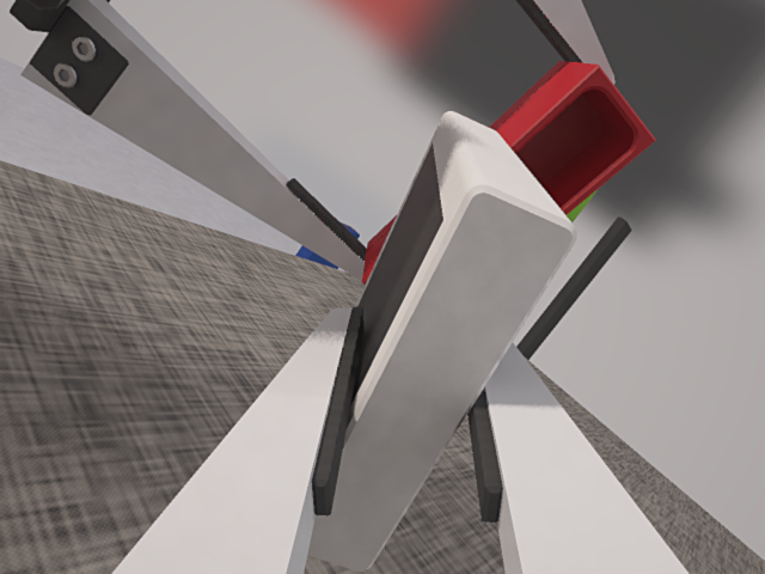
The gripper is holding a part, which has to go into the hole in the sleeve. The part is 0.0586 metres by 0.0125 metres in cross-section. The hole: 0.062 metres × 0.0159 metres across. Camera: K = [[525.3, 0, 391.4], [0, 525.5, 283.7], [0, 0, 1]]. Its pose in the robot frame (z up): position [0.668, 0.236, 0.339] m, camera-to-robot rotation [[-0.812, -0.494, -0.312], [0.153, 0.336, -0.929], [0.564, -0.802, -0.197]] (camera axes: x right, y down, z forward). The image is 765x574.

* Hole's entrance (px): (500, 215)
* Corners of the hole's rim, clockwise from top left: (374, 282), (596, 81), (642, 140), (421, 326)
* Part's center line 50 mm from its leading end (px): (410, 386)
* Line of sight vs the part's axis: 21°
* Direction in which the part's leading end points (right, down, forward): [0.04, -0.43, 0.90]
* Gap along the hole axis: 2.8 mm
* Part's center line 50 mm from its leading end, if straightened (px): (423, 381)
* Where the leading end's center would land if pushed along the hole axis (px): (412, 243)
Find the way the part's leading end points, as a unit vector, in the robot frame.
[-0.11, -0.98, 0.19]
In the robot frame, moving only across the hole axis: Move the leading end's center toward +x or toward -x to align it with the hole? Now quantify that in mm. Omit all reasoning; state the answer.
-x, 11.7 mm
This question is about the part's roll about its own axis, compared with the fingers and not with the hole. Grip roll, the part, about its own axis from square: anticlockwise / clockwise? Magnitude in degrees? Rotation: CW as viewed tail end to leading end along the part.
Clockwise, 23°
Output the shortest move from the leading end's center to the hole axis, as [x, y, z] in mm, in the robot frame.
[-11.7, 3.6, 16.0]
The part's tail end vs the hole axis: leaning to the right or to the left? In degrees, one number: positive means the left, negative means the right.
+2
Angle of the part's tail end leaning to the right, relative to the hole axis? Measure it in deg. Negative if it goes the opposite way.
-2
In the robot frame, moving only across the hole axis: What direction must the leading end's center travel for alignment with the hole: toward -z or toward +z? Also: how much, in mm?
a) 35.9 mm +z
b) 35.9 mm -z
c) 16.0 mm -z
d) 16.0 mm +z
d
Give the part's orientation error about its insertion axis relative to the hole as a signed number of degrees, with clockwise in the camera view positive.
-22°
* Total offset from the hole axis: 20.1 mm
